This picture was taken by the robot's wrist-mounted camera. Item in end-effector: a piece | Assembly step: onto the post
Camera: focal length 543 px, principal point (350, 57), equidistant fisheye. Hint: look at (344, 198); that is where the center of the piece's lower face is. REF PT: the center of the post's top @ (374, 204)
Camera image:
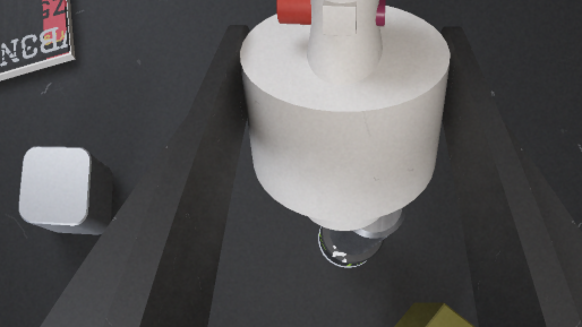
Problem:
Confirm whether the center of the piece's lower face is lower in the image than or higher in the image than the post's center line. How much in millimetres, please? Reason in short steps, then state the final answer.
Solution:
Leading end at (344, 198), post at (374, 204)
Gap along the axis ≈ 6.0 mm
Pushed straight on, it lands at (342, 202)
Its miss has a component of 1.7 px up in the image
Scale that way ≈ 3.58 px/mm
Offset = 1.7 / 3.58 = 0.5 mm
Answer: Higher, 0.5 mm
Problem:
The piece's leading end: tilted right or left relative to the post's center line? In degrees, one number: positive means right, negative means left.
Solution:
4
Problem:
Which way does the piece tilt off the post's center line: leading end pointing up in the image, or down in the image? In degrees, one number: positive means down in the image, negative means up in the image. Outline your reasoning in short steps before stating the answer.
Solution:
Leading end at (344, 198)
50 mm back along its center line: (345, 30)
If it were straight, that would be at (366, 146)
The difference has a component of 131.2 px up in the image
At about 4.89 px/mm, that's 131.2 / 4.89 = 26.8 mm
Its tail end leans asin(26.8 / 50) = 32° that way, so its leading end points down in the image
Answer: 32
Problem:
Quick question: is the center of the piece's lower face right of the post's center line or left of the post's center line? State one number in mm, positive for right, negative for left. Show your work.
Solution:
Leading end at (344, 198), post at (374, 204)
Gap along the axis ≈ 6.0 mm
Pushed straight on, it lands at (342, 202)
Its miss has a component of 32.2 px left
Scale that way ≈ 3.66 px/mm
Offset = 32.2 / 3.66 = 8.8 mm
Answer: -8.8
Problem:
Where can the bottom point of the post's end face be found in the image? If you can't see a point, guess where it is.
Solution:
(374, 232)
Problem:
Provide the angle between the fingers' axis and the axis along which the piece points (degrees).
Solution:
90°
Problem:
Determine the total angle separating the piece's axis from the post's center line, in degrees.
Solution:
33°
